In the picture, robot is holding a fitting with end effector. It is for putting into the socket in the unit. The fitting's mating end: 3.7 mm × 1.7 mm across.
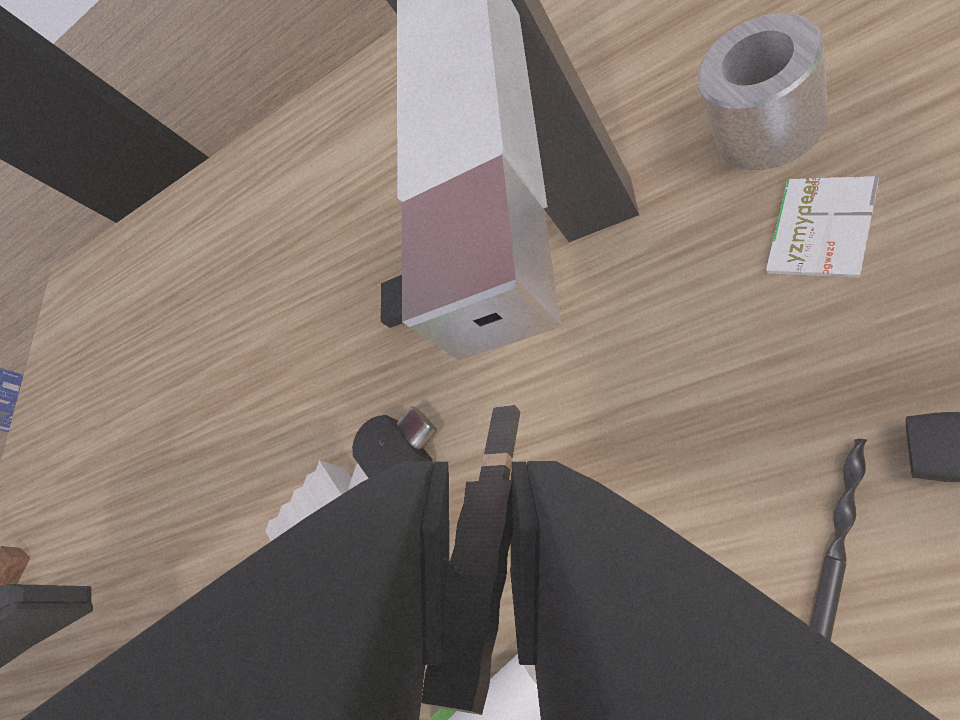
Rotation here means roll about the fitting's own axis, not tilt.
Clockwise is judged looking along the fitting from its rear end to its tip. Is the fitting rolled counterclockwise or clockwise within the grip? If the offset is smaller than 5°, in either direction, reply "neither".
Counterclockwise

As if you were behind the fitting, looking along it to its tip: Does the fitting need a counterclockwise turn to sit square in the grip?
No

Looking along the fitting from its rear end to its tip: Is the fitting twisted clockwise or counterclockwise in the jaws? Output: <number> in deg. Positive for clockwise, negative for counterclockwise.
-29

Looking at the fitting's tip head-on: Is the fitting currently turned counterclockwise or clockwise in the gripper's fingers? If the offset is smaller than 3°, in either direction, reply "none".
Clockwise

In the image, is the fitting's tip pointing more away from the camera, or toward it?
Away
